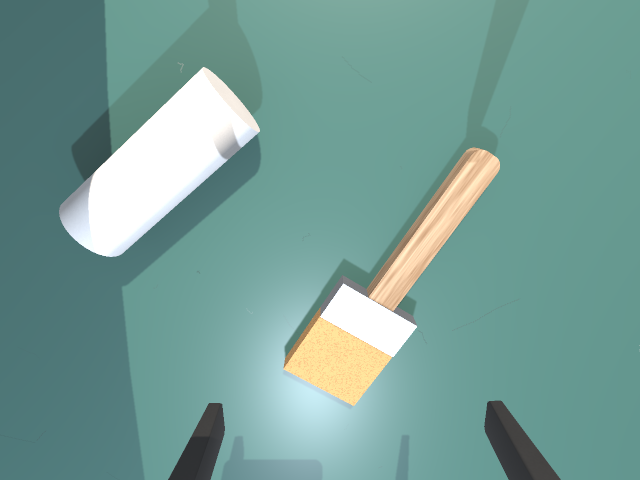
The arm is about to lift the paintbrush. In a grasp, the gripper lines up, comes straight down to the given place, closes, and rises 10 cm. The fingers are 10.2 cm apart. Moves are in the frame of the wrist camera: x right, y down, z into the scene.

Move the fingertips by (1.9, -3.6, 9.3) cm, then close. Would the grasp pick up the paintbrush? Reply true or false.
true

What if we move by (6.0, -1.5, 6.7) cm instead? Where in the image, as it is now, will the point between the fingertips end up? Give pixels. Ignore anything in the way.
(453, 337)

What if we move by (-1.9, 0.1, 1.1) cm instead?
(306, 407)
